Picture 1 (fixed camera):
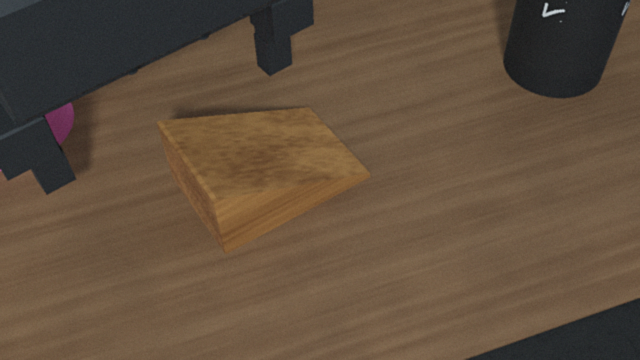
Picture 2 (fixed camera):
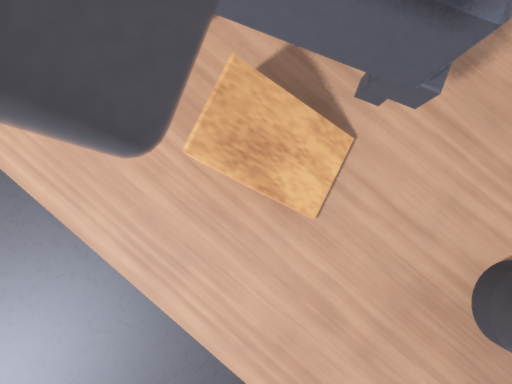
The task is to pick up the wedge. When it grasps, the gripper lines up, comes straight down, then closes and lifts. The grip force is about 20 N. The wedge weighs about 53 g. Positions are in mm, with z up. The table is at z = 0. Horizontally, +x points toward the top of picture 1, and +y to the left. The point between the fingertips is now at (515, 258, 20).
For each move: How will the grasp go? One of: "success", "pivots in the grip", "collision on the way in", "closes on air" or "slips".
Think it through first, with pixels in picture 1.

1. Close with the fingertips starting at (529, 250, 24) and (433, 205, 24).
Open fingertips: (190, 90) and (275, 254)
Their height above the table: 24 mm
Way in: clear.
The fingers overlap it by 10 mm from their tips.
Width at the pads: 55 mm
Once gripped, the pads press on it about 10° from head-on.
Weight: about 53 g
Center of mass: (247, 169), 9 mm horizontally from the middle of where it's gripped
The pads can hold that.
Answer: success
